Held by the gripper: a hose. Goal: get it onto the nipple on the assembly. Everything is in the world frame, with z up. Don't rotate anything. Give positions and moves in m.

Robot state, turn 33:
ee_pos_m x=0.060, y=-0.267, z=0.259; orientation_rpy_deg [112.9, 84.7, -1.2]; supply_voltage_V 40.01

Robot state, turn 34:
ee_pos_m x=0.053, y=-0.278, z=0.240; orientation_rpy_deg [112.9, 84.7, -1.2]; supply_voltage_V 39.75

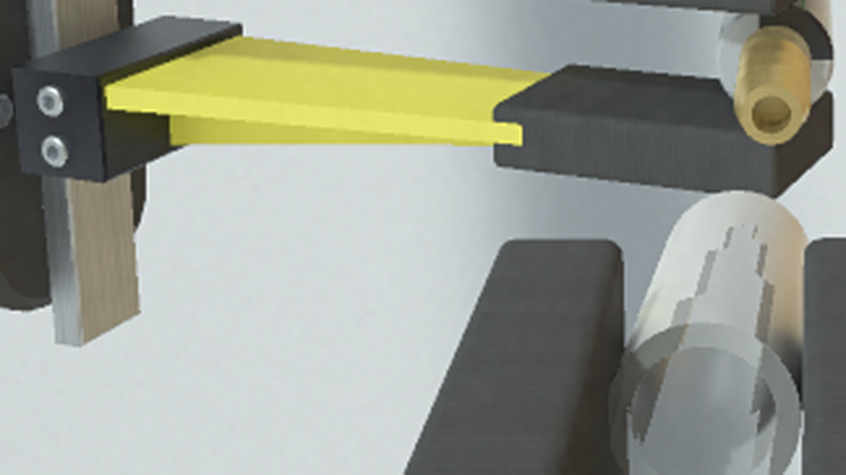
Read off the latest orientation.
[112.9, 84.7, -1.2]
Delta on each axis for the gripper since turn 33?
x=-0.007, y=-0.011, z=-0.019
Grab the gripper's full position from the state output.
x=0.053, y=-0.278, z=0.240
